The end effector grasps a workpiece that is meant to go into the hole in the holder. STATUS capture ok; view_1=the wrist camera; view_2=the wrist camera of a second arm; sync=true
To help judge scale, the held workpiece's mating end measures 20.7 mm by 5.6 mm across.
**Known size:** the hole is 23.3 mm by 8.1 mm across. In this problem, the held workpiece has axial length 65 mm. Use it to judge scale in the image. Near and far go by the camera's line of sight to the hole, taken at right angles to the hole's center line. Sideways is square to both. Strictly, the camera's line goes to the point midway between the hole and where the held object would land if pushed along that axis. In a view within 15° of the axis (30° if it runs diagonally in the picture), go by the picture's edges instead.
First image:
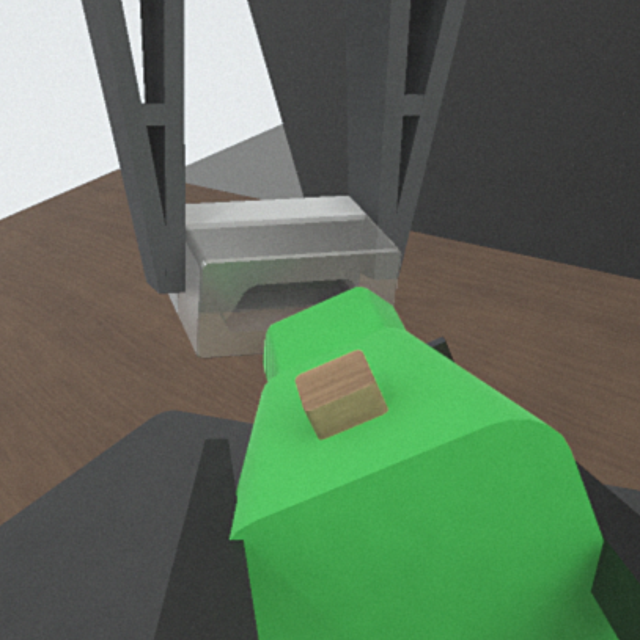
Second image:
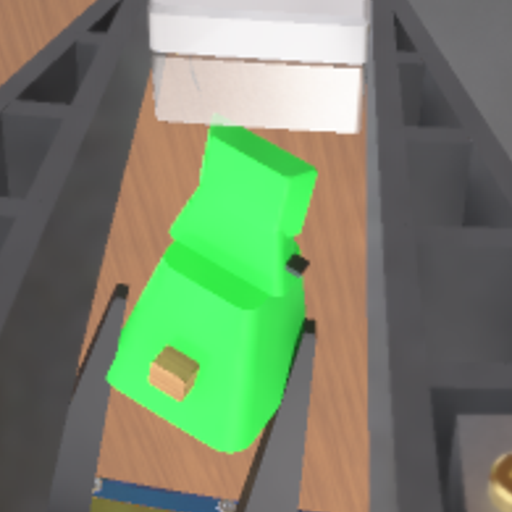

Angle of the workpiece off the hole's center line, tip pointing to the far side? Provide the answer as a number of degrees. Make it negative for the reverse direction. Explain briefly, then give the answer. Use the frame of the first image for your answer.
Tip at (320, 320)
50 mm back along its center line: (397, 516)
If it were straight, that would be at (466, 529)
The difference has a component of 43.2 px to the near side
At about 6.63 px/mm, that's 43.2 / 6.63 = 6.5 mm
Its back end leans asin(6.5 / 50) = 7° that way, so its tip points to the far side
Final answer: 7
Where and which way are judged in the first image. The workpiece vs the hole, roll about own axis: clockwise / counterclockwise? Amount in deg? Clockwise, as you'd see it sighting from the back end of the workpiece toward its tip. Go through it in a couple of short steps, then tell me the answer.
Across its tip, its midline runs from (262, 346) to (380, 294)
Matched to the hole, that would run from (256, 320) to (384, 320)
So it's rolled about 27° counterclockwise
Final answer: Counterclockwise, 27 deg
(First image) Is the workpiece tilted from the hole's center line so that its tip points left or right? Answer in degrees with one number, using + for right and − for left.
6
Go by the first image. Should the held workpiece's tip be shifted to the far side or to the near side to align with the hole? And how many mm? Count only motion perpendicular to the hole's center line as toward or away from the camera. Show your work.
The first image: tip at (320, 320), hole at (299, 305)
The second image: tip at (257, 148), hole at (261, 89)
Let g be the gap along the axis, d the offset away from the first image's camera, and s the offset to the right in the first image
s ≈ 1.4 mm
In the first image it looks 3.7 mm out along the axis: 0.54 g + 0.84 d - 0.01 s = 3.7
In the second image it looks 9.8 mm out along the axis: 0.7 g - 0.55 d + 0.45 s = 9.8
Solving: g = 11.0 mm, d = -2.7 mm
Final answer: Far side, 2.7 mm
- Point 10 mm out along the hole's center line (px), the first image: (319, 334)
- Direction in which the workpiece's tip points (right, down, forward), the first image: [-0.03, -0.47, 0.88]
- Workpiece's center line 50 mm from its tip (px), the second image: (217, 321)
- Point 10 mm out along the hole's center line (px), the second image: (261, 131)
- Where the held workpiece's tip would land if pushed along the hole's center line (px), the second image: (257, 103)
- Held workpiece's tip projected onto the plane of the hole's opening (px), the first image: (298, 288)
